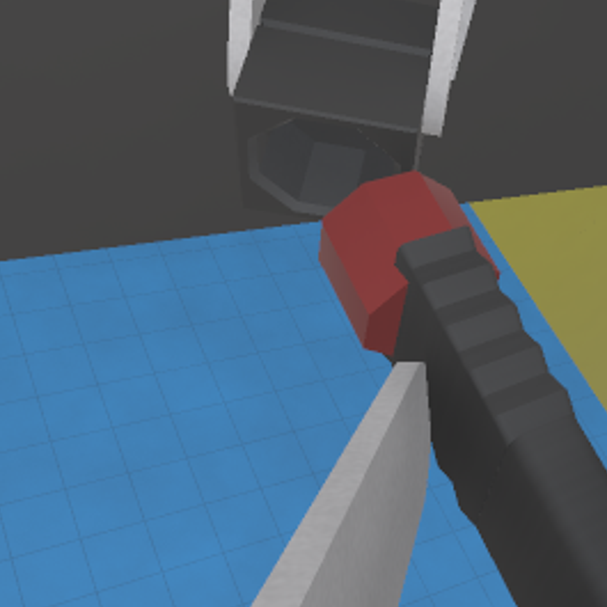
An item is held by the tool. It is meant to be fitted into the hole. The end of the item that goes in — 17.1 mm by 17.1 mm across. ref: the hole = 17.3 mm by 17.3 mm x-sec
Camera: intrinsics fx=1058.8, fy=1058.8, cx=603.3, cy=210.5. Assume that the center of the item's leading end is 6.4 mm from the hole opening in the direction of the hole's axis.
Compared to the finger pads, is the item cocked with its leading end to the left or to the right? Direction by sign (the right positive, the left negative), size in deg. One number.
-30
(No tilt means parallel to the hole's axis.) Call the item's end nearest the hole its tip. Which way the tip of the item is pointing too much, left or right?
It points too much to the left.
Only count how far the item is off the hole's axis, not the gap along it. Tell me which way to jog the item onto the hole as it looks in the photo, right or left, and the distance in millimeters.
Left, 8 millimeters
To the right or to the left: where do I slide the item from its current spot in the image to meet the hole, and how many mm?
To the left, 8 mm
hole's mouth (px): (324, 172)
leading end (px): (382, 218)
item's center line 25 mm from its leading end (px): (470, 378)
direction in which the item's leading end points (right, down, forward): [-0.50, -0.74, 0.45]
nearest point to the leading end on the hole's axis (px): (314, 211)
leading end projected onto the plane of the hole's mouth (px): (390, 179)
